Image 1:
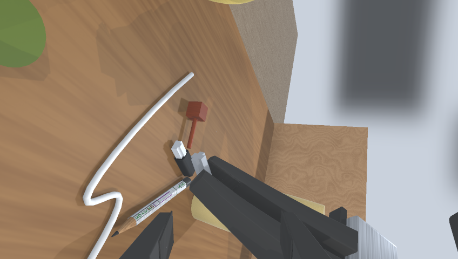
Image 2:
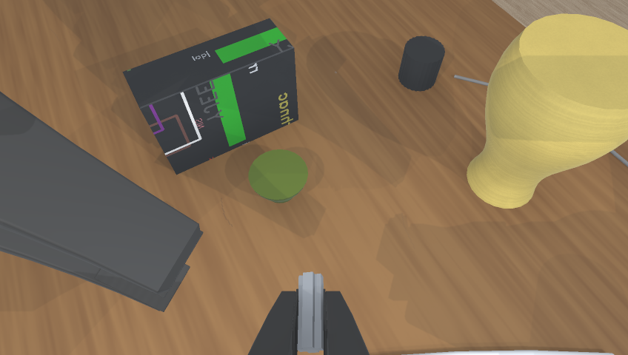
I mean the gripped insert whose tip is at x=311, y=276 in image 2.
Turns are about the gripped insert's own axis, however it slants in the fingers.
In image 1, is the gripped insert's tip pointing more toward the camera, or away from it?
toward
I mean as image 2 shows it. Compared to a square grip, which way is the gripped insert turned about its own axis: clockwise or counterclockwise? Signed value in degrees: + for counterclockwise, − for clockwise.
15
